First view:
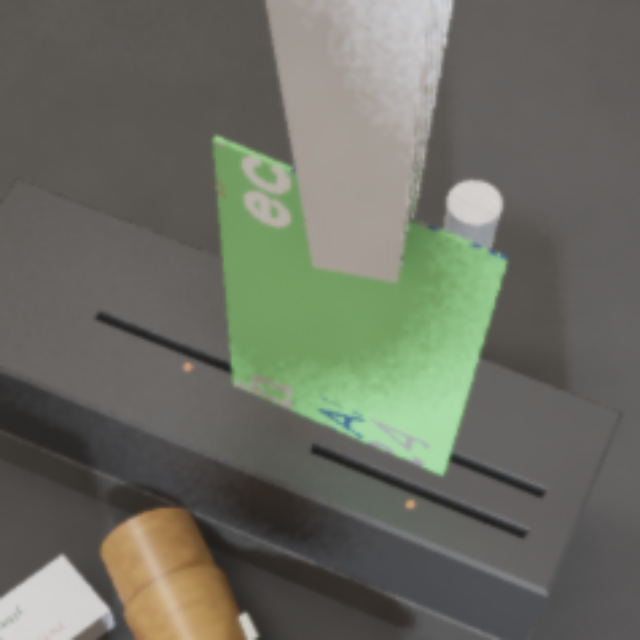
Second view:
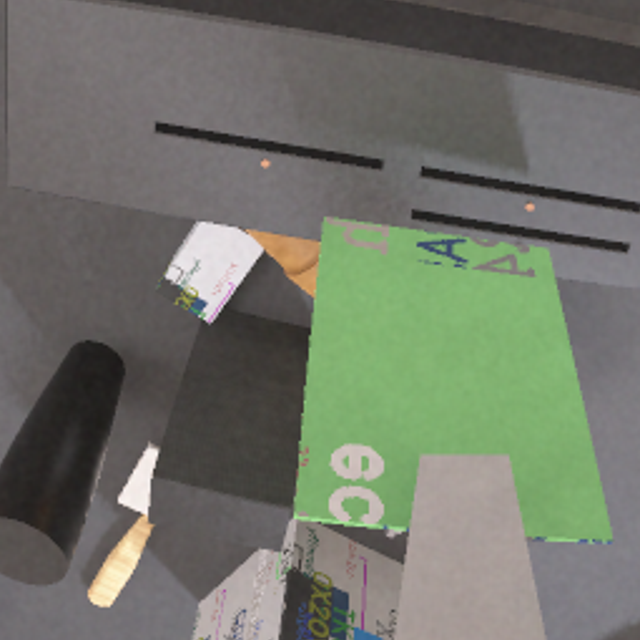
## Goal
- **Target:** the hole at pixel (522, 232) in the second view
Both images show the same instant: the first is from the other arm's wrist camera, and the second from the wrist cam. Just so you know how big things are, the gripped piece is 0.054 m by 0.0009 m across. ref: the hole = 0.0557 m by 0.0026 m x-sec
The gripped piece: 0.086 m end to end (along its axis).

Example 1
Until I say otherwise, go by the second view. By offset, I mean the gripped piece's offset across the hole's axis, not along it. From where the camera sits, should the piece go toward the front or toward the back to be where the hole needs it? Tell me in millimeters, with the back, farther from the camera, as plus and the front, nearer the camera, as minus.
+8 mm

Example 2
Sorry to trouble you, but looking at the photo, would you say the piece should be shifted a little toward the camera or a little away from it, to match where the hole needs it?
away

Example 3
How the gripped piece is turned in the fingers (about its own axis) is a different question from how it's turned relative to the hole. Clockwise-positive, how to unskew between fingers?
-11°

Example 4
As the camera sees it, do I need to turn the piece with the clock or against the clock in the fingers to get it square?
against

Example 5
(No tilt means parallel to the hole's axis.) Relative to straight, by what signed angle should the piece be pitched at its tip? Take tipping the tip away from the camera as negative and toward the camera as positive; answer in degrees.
-4°
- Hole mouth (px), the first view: x=417, y=489
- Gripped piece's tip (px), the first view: x=338, y=428
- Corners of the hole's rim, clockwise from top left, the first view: x=314, y=442, x=528, y=529, x=524, y=538, x=309, y=451
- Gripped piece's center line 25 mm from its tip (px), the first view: x=342, y=376
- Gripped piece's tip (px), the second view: x=437, y=233
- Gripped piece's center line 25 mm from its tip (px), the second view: x=442, y=301
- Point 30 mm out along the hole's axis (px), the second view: x=534, y=302
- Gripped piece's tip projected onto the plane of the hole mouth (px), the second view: x=437, y=212
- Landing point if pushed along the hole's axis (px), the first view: x=336, y=449
